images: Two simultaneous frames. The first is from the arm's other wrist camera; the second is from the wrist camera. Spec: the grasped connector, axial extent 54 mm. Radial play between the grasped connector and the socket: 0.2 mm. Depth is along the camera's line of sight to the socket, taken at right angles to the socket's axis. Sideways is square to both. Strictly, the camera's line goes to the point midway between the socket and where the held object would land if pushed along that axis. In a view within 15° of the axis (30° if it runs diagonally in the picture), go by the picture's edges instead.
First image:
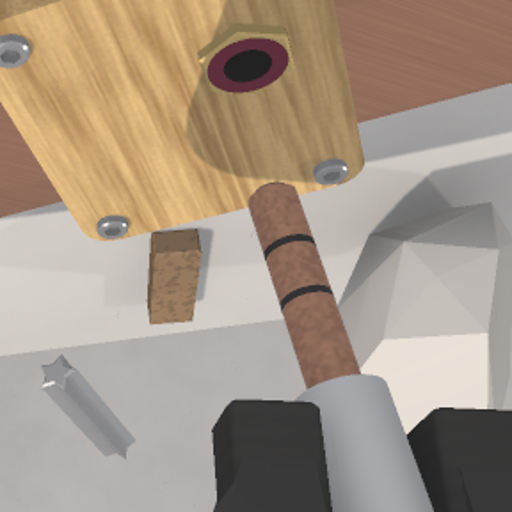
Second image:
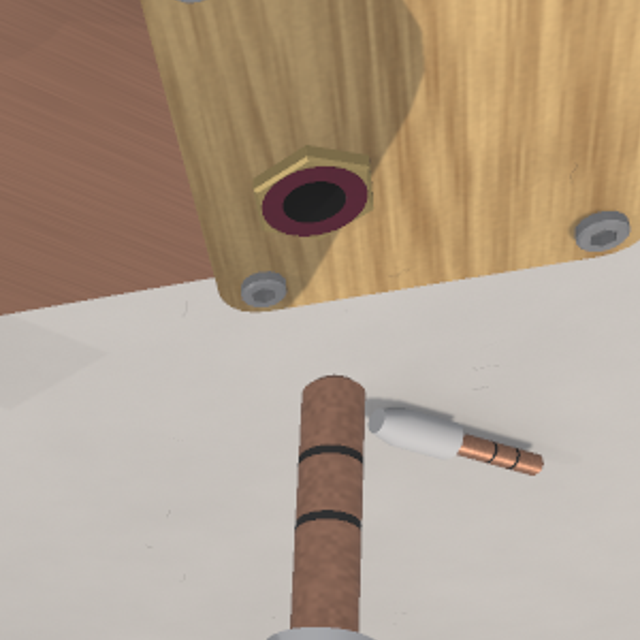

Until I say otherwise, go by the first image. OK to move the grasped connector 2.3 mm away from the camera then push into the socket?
No. Swing the grasped connector's back end 6 degrees left, pivoting on its leading end. Then make that move, and slide it straight in.
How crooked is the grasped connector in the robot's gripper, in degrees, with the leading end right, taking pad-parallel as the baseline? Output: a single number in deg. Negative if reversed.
-9
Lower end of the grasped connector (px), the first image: (270, 192)
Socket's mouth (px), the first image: (247, 66)
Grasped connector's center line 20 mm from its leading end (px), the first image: (314, 323)
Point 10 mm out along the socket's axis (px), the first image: (259, 121)
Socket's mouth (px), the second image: (314, 202)
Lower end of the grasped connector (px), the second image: (333, 386)
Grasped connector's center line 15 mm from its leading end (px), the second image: (328, 511)
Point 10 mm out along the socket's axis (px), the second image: (320, 272)
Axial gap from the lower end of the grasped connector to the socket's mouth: 23.4 mm
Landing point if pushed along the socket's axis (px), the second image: (318, 215)
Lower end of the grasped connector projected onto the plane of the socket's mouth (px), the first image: (242, 56)
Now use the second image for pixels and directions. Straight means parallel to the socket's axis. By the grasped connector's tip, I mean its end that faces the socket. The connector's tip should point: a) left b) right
a
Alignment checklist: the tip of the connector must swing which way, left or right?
left
